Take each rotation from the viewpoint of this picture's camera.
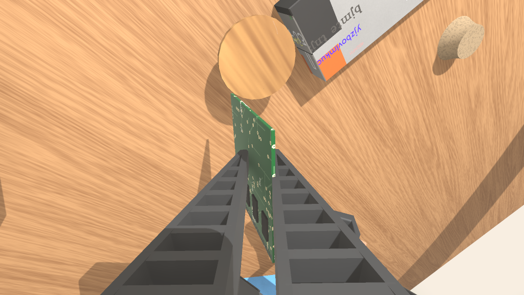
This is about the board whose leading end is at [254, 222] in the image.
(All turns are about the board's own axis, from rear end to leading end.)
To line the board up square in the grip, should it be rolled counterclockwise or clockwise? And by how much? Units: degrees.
clockwise, 21 degrees
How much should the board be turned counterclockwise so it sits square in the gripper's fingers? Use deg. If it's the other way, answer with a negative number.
-21
